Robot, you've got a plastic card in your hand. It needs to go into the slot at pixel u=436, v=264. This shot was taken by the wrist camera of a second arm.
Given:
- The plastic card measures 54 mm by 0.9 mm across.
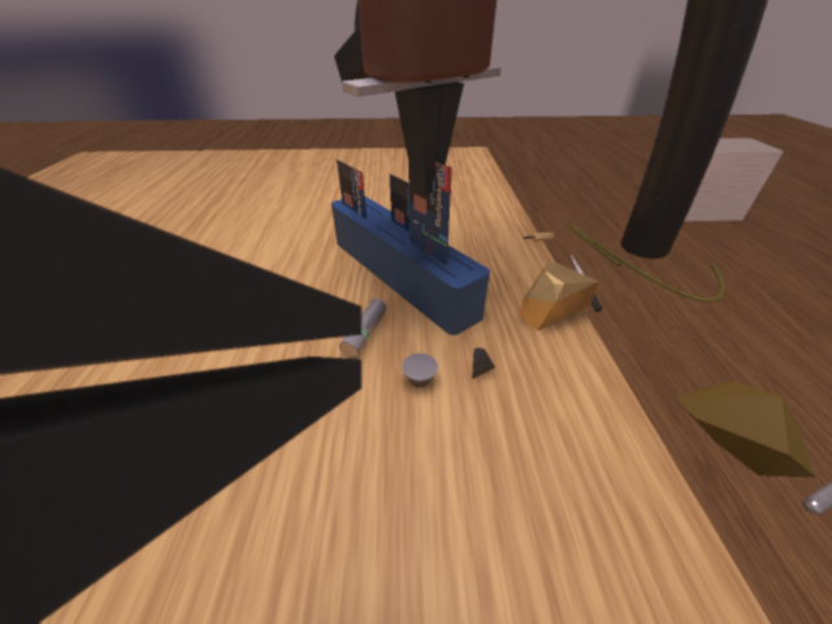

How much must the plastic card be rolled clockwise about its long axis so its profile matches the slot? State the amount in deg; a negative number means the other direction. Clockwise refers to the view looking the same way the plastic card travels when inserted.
0
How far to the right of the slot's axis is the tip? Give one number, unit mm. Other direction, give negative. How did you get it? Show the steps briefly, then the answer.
Tip at (427, 253), slot at (436, 264)
Gap along the axis ≈ 4.3 mm
Pushed straight in, it lands at (427, 257)
Its miss has a component of 9.0 px to the left
Scale that way ≈ 1.07 px/mm
Offset = 9.0 / 1.07 = 8.4 mm
Answer: -8.4
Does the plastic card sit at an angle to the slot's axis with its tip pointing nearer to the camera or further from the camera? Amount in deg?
1 deg nearer
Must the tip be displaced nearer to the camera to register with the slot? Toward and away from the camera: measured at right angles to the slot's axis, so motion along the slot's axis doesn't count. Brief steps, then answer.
Tip at (427, 253), slot at (436, 264)
Gap along the axis ≈ 4.3 mm
Pushed straight in, it lands at (427, 257)
Its miss has a component of 7.1 px further from the camera
Scale that way ≈ 0.57 px/mm
Offset = 7.1 / 0.57 = 12.5 mm
Answer: Yes
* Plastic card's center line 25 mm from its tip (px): (427, 229)
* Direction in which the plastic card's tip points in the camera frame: [0.01, 0.78, 0.63]
